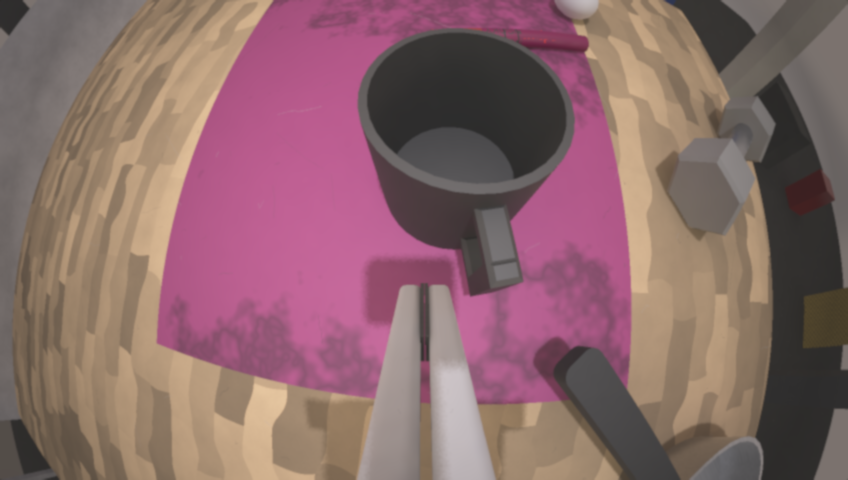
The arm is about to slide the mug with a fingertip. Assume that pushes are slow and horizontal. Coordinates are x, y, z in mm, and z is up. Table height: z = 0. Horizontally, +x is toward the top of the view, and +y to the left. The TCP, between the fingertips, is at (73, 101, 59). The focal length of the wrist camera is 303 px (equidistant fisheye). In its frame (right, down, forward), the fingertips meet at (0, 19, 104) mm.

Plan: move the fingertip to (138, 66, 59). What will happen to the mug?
It slides, and turns counterclockwise by about 30° (seen from above).

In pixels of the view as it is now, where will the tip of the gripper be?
(507, 136)
